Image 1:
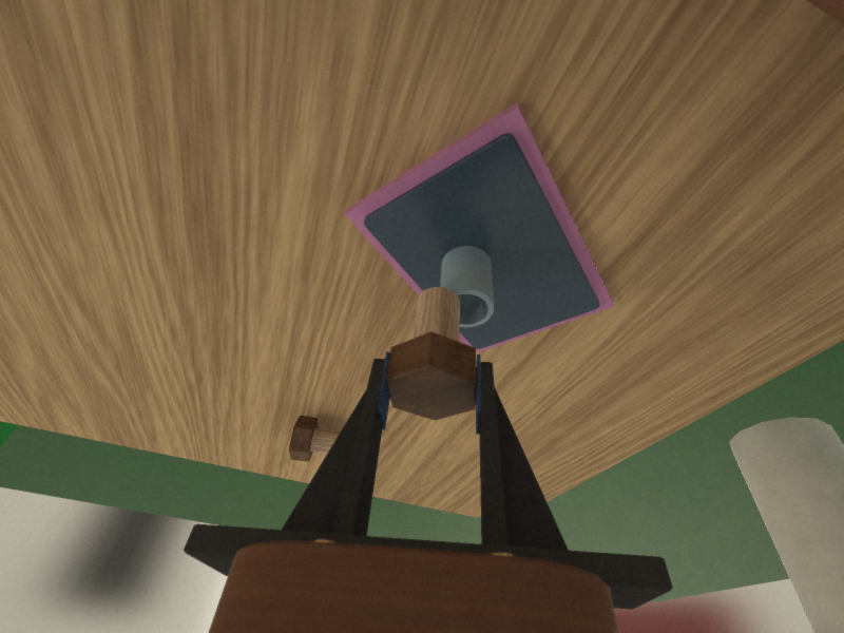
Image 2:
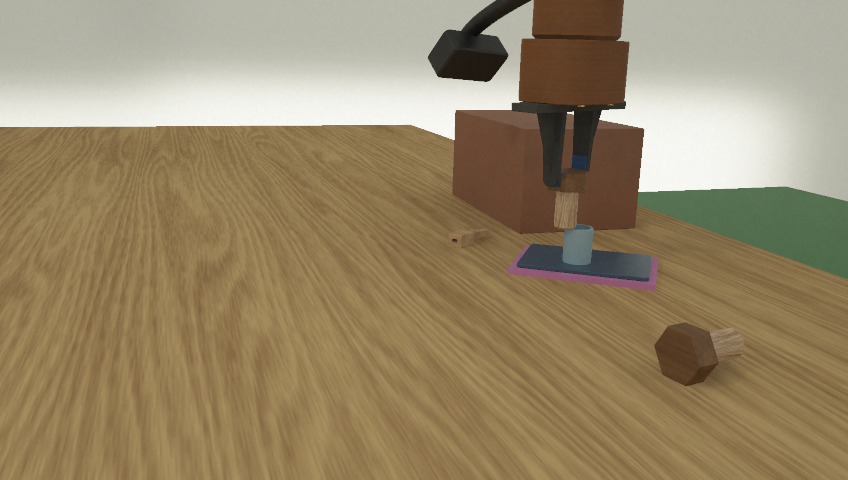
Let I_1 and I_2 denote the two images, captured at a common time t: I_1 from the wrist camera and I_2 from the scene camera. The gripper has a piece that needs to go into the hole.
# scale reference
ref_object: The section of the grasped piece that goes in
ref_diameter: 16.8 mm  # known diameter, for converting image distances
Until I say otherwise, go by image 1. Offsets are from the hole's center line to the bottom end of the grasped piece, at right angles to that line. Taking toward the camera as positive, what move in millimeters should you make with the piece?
-5 mm
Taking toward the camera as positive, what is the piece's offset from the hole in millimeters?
5 mm
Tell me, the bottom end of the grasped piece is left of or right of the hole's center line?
left
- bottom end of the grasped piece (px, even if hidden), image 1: [438, 300]
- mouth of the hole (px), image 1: [466, 309]
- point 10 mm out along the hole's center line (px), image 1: [466, 328]
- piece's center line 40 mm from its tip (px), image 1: [432, 387]
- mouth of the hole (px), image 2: [579, 227]
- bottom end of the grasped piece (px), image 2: [564, 227]
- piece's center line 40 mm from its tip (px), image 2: [568, 175]
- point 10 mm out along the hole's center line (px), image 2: [580, 214]
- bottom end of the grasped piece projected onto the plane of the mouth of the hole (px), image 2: [564, 227]
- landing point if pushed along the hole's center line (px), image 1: [438, 300]
